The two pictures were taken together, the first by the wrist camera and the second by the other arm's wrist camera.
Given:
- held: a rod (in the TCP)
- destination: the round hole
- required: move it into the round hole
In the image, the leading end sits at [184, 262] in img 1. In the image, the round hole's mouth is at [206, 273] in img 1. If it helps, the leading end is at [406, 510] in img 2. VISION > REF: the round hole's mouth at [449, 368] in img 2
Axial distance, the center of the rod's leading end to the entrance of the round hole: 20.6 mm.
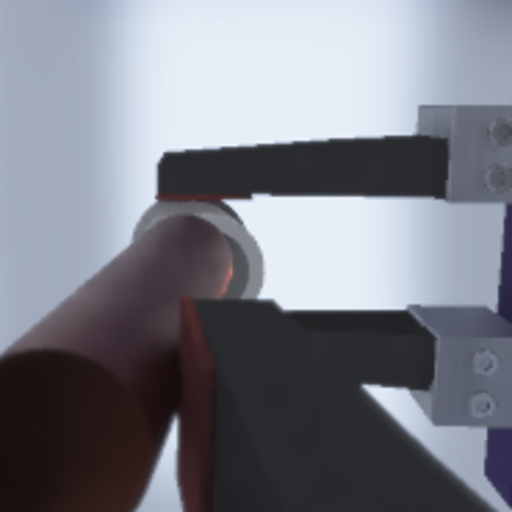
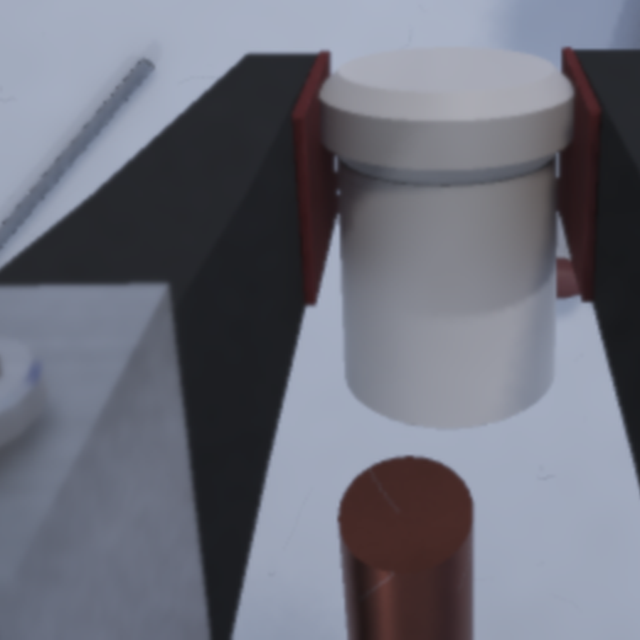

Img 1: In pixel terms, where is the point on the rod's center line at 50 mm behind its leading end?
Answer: [133, 333]

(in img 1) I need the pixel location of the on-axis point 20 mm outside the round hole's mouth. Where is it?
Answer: [221, 293]

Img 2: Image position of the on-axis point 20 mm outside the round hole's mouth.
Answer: [452, 544]

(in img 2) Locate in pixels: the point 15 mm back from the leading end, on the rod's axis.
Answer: [409, 602]

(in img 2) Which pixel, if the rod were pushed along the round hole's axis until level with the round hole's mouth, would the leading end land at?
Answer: [402, 339]

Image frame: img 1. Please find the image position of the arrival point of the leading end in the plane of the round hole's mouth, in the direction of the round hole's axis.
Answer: [172, 244]

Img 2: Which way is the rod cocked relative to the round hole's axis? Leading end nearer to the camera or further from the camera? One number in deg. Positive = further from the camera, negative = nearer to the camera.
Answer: -12

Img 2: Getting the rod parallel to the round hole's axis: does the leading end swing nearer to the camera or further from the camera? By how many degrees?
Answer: Further, 12°

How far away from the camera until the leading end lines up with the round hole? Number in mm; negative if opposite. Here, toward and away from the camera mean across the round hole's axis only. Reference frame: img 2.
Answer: -6.2

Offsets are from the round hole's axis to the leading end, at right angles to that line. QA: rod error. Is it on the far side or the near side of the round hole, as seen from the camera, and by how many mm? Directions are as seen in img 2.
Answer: Far side, 6.2 mm

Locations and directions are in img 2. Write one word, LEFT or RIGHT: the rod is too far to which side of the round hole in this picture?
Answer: LEFT

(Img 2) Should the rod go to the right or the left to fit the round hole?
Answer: It should go to the right.
